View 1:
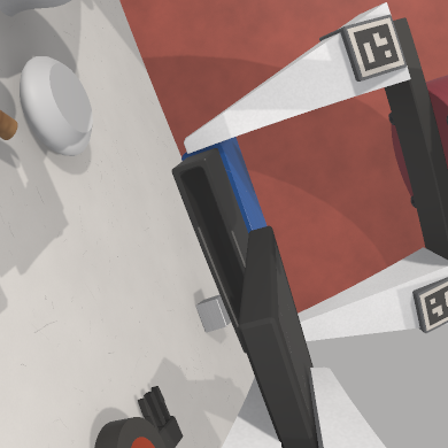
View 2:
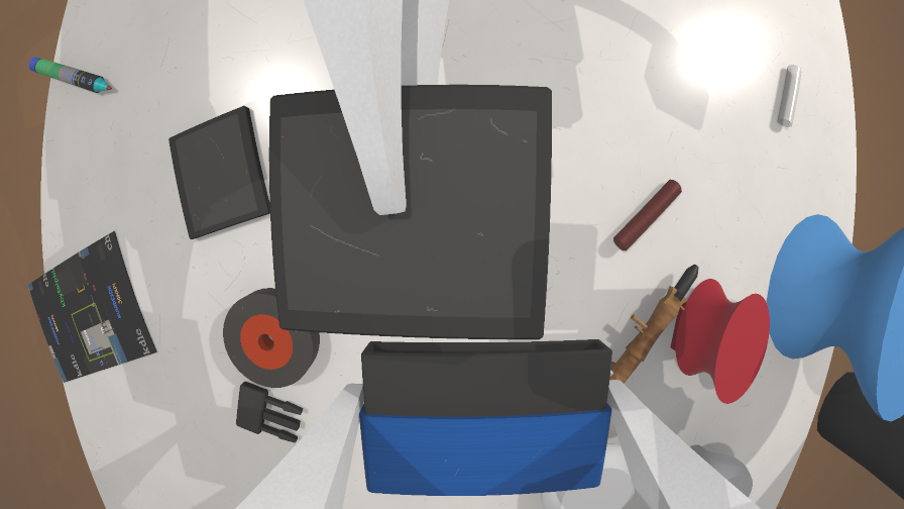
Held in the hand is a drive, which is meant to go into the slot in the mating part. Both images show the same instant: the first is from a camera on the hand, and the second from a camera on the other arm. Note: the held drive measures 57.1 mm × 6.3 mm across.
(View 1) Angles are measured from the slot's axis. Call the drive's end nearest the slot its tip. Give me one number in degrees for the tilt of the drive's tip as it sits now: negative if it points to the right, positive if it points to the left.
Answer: +5°
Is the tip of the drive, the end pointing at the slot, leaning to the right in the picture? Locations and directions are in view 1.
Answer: No
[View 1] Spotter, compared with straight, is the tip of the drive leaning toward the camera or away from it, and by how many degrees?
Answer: Away from the camera, 3°
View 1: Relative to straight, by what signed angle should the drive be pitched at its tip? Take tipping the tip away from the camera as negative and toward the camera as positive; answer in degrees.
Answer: +3°
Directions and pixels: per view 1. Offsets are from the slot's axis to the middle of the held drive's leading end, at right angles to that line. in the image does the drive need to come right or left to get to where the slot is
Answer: left
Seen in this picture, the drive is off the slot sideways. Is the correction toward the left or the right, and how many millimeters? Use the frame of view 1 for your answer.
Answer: Toward the left, 20.9 mm
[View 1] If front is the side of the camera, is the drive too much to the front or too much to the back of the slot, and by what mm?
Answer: Too much to the back, 8.8 mm.
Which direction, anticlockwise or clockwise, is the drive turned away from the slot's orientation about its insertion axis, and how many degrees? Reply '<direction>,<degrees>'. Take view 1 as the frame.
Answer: clockwise,2
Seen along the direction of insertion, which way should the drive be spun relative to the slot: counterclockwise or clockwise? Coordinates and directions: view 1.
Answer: It should be spun counterclockwise.
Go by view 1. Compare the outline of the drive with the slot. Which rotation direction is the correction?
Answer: Counterclockwise
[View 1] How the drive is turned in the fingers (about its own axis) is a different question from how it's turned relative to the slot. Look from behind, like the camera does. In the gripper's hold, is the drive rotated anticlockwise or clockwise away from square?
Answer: It's rotated anticlockwise by 16 degrees.
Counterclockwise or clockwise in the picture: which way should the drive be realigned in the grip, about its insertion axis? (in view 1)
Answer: clockwise
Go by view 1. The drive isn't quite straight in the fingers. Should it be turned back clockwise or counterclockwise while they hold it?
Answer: It should be turned back clockwise, 16 degrees.
